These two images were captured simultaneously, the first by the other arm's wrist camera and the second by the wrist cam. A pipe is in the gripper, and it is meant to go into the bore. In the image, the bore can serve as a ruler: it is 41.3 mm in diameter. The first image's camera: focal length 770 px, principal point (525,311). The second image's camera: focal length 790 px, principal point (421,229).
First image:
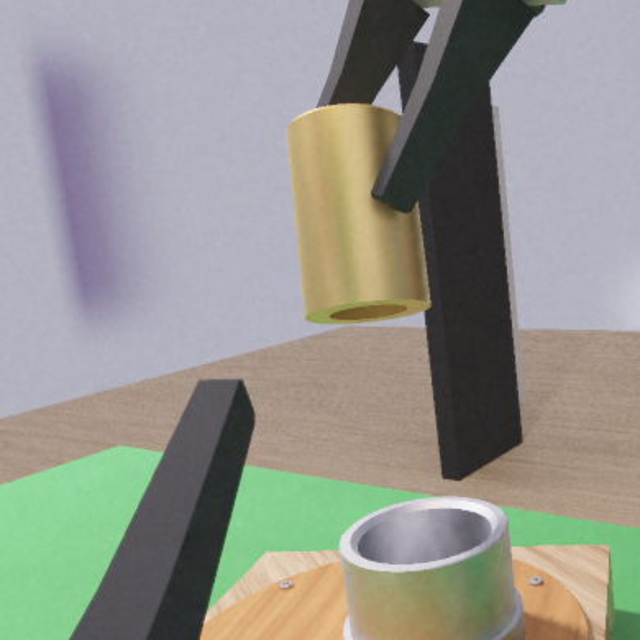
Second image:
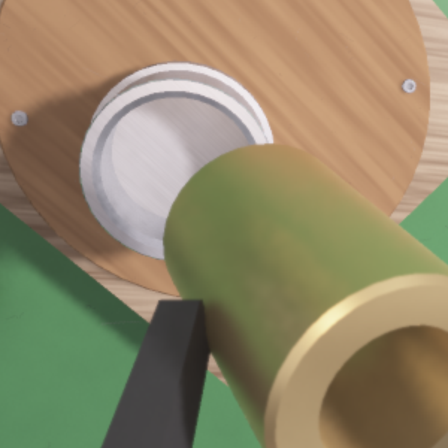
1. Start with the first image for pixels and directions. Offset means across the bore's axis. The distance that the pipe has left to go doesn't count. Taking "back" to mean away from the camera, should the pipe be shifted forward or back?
forward
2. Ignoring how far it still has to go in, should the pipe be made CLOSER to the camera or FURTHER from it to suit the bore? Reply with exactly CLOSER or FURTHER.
CLOSER
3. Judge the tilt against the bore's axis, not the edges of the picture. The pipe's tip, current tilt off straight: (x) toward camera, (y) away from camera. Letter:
x
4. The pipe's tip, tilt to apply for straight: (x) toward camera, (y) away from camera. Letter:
y
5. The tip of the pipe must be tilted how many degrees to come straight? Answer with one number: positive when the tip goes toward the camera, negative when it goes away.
-17°
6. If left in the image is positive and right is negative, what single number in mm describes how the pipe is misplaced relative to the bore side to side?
+9 mm
